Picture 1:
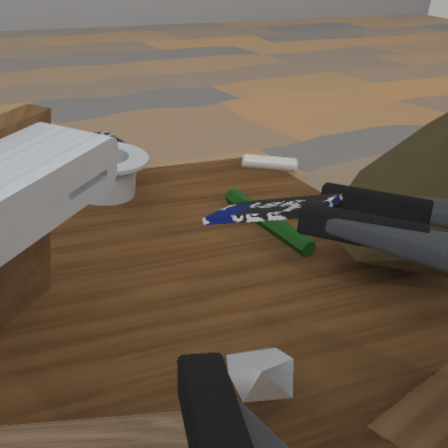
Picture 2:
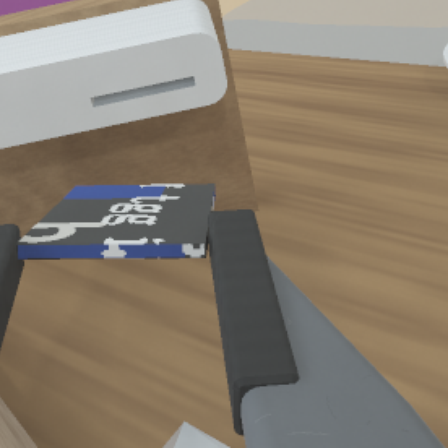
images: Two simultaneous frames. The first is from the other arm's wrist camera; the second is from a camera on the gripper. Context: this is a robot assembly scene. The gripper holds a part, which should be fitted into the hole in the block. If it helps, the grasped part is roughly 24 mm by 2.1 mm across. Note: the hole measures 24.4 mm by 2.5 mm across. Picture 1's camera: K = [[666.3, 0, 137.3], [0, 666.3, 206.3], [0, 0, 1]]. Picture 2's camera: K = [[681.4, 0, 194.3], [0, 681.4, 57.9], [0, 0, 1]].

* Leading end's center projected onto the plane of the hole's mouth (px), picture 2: (144, 88)
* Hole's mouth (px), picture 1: (89, 184)
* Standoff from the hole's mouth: 43.3 mm
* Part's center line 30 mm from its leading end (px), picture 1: (322, 204)
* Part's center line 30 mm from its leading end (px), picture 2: (113, 246)
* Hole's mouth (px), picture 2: (143, 91)
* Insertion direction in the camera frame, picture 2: [-0.07, -0.37, 0.93]
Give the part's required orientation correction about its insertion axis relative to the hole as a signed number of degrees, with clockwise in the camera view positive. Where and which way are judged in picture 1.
-9°
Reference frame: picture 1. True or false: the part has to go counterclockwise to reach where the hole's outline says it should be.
True.
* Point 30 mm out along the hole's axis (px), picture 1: (177, 205)
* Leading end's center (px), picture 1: (220, 213)
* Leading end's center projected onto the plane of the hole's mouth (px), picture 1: (89, 181)
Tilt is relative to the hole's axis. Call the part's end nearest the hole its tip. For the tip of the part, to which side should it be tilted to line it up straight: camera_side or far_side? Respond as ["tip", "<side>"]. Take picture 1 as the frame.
["tip", "camera_side"]
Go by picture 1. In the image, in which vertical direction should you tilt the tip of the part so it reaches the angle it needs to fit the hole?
Up
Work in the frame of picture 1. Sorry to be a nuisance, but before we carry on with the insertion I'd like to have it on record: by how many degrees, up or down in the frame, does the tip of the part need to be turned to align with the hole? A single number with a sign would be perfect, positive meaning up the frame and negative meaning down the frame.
+16°
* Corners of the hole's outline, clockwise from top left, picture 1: (69, 193), (107, 169), (107, 176), (69, 201)
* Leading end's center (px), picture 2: (145, 190)
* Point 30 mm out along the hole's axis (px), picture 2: (143, 156)
